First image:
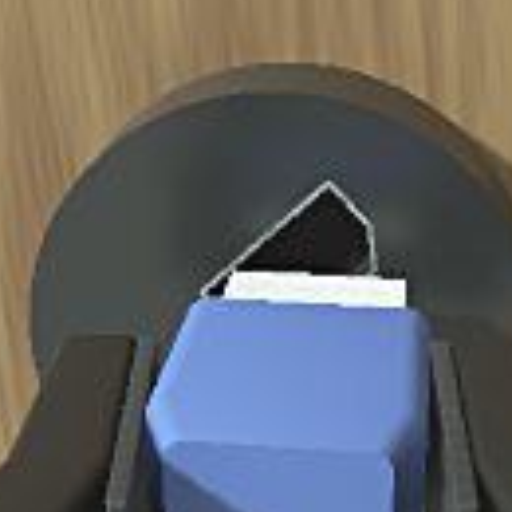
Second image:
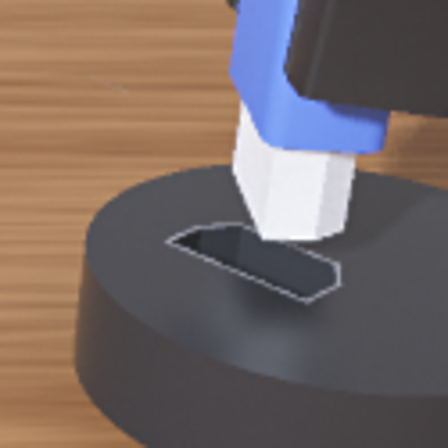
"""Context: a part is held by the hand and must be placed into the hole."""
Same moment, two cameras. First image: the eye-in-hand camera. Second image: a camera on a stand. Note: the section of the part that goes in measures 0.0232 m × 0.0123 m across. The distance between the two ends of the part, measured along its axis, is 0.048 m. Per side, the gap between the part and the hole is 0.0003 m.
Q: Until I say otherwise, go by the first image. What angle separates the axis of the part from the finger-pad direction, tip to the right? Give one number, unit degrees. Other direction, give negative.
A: 5.8
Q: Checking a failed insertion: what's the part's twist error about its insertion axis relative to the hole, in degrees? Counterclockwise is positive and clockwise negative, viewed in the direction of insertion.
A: -44.3°
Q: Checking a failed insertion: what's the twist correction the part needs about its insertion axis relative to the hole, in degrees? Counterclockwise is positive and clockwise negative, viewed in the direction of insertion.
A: 44.3°
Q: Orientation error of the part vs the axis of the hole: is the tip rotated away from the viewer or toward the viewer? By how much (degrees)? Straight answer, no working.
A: 0.0°
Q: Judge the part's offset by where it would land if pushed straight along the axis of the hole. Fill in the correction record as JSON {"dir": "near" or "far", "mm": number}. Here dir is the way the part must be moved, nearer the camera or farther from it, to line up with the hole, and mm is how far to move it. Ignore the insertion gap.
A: {"dir": "near", "mm": 3}
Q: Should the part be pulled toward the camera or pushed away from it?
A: pulled
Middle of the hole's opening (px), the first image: (297, 272)
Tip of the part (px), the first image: (318, 316)
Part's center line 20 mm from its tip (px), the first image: (303, 382)
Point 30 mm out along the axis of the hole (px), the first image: (271, 366)
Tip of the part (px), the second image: (288, 206)
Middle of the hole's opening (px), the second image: (262, 257)
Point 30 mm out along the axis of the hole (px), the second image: (293, 61)
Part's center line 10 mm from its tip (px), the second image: (298, 142)
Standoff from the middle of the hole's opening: 7 mm
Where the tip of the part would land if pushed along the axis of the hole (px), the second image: (282, 247)
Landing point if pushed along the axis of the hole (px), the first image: (322, 297)
